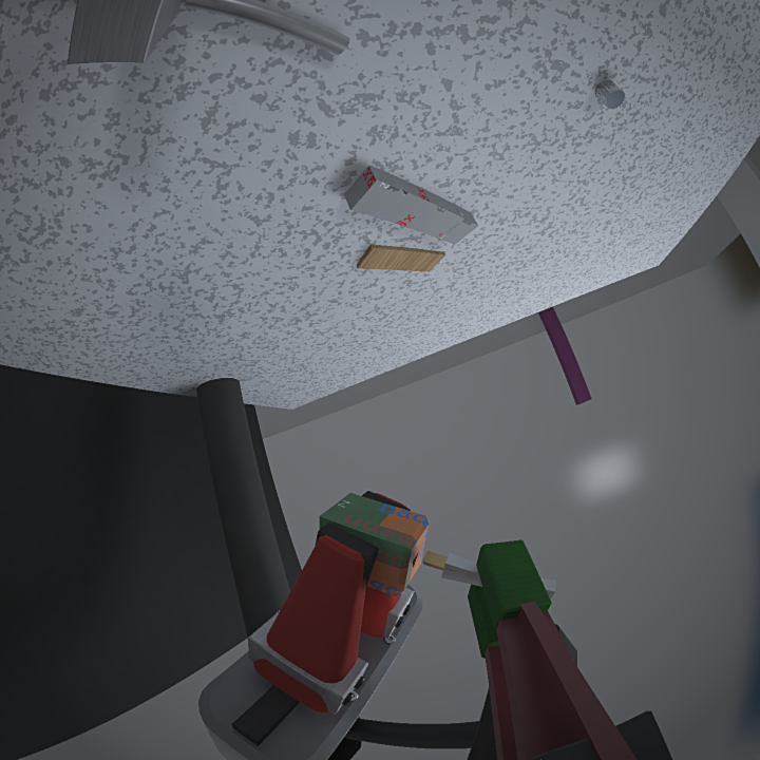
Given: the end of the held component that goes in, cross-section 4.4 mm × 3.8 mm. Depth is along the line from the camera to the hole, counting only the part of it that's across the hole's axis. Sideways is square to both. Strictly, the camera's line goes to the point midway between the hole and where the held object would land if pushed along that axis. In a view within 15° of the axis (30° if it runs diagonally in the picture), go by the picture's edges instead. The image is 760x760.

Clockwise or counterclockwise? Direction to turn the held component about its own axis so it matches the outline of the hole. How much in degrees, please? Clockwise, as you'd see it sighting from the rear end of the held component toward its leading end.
Hard to tell from this view: probably between 19° clockwise and 14° counterclockwise. A closer look or another angle would help.
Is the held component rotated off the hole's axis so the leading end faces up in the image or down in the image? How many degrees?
up, 2°
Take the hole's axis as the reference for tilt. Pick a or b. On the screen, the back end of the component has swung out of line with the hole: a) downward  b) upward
a
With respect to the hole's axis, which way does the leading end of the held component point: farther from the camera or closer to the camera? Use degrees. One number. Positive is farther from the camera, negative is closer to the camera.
-2
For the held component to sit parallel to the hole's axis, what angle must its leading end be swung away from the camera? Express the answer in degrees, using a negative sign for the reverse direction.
2
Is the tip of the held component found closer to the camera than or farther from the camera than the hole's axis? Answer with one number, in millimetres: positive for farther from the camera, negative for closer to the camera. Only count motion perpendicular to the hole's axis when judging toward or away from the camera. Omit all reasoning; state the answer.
0
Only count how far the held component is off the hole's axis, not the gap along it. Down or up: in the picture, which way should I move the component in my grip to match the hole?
down
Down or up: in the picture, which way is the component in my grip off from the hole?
up
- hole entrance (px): (414, 560)
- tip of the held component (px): (424, 558)
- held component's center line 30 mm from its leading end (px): (527, 587)
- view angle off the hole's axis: 79°
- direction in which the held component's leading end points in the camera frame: [-0.90, -0.20, 0.40]
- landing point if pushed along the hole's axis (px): (416, 556)
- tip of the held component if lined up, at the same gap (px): (422, 563)
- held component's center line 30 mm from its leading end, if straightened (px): (529, 584)
